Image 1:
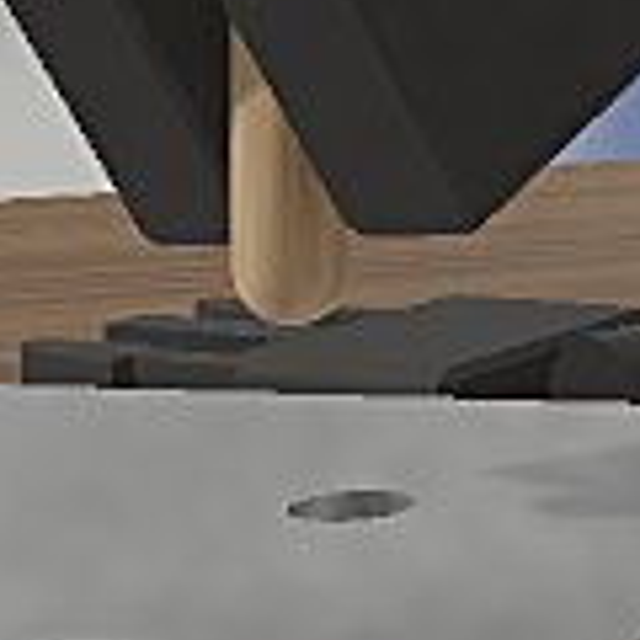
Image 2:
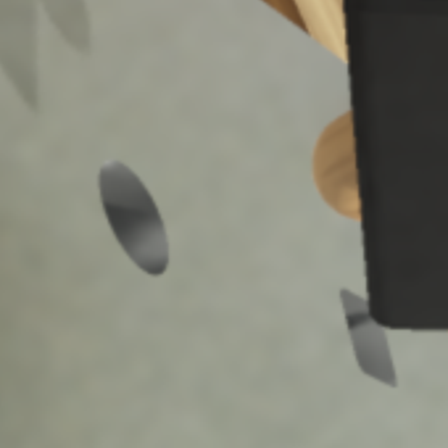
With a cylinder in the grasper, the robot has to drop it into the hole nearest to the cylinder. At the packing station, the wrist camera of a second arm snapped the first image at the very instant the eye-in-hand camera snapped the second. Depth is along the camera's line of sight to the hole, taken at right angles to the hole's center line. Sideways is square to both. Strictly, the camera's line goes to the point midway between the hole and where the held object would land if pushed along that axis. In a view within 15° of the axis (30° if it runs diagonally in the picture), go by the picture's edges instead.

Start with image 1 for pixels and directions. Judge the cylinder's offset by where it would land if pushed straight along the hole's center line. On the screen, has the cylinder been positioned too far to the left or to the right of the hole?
It has been positioned too far to the left.

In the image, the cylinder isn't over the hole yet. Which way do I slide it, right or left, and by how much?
Right, 2.6 mm

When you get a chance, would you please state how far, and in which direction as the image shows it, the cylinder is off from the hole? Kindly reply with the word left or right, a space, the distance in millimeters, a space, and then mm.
left 2.6 mm

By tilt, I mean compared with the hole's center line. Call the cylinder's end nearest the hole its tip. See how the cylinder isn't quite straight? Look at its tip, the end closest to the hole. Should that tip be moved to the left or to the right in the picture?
Right

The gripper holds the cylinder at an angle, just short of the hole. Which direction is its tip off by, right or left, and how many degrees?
Left, 3 degrees

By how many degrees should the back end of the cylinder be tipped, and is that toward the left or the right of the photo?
3°, toward the left.

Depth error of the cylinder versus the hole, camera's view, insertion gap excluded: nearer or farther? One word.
nearer

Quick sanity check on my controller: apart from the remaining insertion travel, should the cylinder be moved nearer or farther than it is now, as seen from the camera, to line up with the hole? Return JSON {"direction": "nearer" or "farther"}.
{"direction": "farther"}

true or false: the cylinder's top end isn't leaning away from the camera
false
